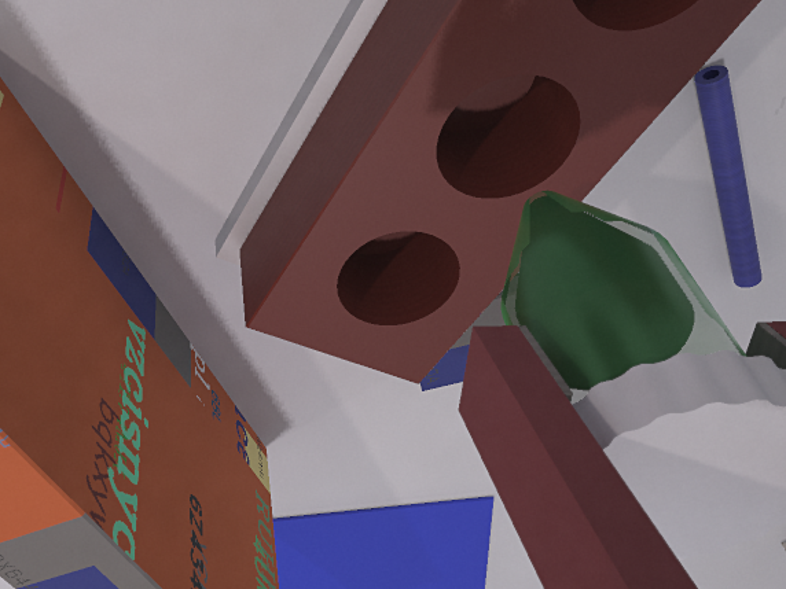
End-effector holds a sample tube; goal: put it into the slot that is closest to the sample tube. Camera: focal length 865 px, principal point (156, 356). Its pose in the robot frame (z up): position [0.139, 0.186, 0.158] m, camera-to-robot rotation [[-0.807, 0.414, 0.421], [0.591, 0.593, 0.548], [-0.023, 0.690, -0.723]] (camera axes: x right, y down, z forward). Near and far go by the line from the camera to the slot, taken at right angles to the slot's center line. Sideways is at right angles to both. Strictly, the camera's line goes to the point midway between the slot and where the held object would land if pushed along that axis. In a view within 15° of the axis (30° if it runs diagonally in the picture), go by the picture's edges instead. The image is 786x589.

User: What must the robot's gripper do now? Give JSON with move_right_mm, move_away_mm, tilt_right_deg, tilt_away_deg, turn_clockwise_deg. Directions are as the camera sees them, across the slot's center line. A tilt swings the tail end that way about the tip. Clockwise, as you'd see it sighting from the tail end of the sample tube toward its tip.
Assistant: {"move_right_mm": 0.0, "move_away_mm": 0.0, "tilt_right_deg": 0, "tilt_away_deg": 0, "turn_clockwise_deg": 0}
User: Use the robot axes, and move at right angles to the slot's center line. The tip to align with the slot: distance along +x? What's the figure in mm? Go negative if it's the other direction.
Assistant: 0.0
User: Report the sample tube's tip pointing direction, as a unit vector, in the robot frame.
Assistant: [0.00, 0.00, -1.00]
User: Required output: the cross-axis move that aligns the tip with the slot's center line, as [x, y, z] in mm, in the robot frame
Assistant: [0.0, 0.0, 0.0]
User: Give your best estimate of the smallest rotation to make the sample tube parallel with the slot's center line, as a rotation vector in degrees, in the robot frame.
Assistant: [0, 0, 0]
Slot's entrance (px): (507, 140)
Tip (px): (542, 206)
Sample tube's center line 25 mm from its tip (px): (592, 299)
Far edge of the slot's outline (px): (532, 187)
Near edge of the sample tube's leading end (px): (535, 193)
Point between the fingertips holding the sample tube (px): (627, 366)
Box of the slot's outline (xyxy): [436, 74, 580, 198]
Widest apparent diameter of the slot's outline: 152 px
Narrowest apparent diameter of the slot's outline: 112 px
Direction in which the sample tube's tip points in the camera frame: [0.02, -0.69, 0.72]
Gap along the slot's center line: 22.3 mm
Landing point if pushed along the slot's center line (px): (507, 140)
